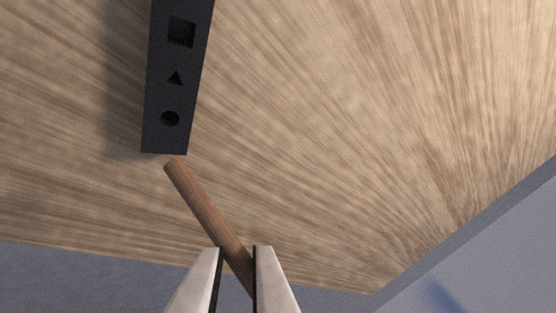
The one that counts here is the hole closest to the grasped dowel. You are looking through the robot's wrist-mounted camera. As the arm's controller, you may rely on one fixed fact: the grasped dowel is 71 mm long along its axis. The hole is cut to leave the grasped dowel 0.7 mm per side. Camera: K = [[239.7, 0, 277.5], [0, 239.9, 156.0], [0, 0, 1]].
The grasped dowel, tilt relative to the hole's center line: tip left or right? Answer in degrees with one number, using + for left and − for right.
25
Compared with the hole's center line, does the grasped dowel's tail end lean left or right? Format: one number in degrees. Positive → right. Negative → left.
25
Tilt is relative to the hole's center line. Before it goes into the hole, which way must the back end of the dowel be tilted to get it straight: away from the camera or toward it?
The back end must be tilted 23° toward the camera.
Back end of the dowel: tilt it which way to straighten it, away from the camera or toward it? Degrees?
Toward the camera, 23°
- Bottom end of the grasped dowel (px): (172, 164)
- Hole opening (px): (170, 118)
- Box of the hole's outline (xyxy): [160, 110, 179, 126]
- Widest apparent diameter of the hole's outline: 19 px
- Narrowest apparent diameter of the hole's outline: 16 px
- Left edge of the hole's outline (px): (160, 118)
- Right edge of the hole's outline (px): (179, 118)
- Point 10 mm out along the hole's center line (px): (170, 126)
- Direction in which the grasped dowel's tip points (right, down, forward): [-0.63, -0.74, 0.25]
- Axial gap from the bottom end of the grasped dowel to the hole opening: 45.3 mm
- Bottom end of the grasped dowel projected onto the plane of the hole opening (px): (169, 118)
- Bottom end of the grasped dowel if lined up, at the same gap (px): (173, 164)
